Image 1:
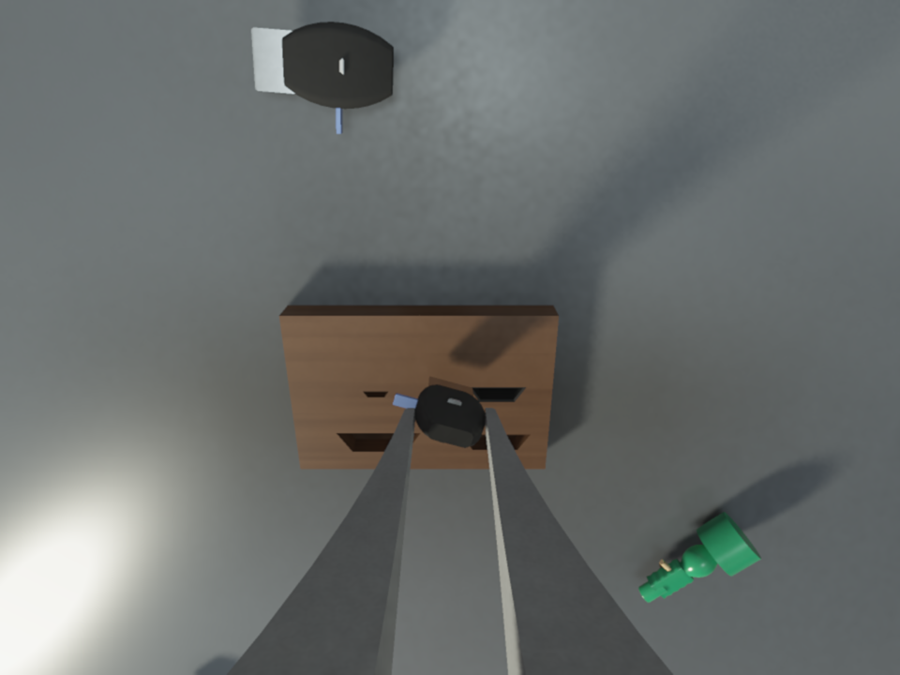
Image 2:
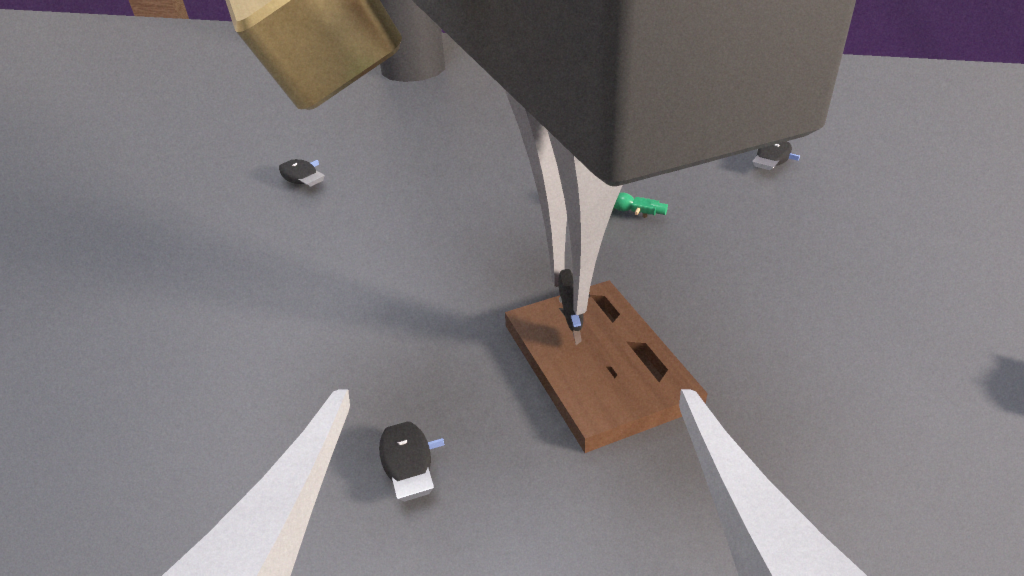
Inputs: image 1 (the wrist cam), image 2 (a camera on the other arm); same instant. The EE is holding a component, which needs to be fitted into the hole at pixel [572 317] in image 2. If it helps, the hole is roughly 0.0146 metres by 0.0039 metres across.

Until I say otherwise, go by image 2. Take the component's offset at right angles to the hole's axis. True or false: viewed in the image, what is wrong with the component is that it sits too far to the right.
True

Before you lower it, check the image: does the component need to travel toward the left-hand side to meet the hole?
Yes

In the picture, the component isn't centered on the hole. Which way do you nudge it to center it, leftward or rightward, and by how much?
Leftward, 2 mm

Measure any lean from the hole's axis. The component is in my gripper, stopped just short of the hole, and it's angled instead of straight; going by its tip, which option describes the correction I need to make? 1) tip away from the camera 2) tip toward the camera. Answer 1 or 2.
2

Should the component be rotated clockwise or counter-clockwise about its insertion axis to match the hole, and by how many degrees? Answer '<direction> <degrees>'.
counter-clockwise 16.3

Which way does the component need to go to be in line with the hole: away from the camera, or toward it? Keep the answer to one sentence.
It needs to go away from the camera.

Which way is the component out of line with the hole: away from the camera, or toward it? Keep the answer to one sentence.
It is out of line toward the camera.

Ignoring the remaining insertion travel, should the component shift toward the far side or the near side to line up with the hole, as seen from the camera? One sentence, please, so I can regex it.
It should shift toward the far side.

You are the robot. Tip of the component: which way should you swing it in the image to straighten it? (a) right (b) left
b

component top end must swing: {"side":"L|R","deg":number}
{"side":"R","deg":7.2}
